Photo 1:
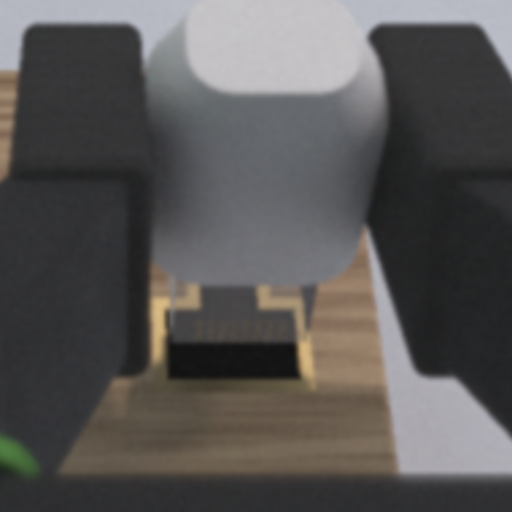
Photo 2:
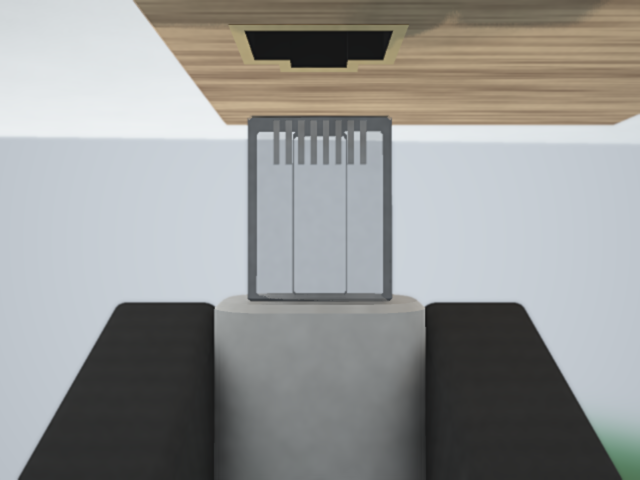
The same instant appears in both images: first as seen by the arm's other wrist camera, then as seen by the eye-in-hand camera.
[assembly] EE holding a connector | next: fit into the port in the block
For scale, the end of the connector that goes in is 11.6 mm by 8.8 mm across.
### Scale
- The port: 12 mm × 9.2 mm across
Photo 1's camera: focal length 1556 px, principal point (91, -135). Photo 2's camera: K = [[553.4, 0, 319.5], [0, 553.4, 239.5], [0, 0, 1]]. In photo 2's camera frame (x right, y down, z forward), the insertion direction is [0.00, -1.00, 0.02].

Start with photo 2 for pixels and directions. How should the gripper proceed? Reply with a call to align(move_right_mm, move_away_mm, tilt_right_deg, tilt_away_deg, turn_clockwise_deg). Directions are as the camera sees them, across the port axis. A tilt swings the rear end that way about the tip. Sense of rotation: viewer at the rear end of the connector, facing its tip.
align(-0.1, 0.1, 0, 0, 0)
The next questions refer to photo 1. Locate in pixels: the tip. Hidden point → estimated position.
(236, 307)
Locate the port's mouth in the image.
(231, 343)
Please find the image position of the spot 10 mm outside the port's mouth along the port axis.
(239, 288)
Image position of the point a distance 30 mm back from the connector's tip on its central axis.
(263, 108)
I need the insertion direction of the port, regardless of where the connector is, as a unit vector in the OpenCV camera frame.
[0.00, 0.69, 0.72]
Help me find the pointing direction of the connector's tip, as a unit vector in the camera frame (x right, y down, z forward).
[0.00, 0.69, 0.72]
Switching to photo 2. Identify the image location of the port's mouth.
(318, 45)
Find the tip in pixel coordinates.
(319, 124)
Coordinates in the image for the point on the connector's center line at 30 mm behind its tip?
(320, 474)
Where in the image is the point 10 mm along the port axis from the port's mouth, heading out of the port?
(318, 160)
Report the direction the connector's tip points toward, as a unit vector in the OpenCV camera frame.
[0.00, -1.00, 0.02]
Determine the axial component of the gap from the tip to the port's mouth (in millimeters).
7 mm
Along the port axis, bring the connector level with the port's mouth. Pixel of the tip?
(319, 45)
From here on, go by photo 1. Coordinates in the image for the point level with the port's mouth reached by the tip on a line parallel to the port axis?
(231, 344)
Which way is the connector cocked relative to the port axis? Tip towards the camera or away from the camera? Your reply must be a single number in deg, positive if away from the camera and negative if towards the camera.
0
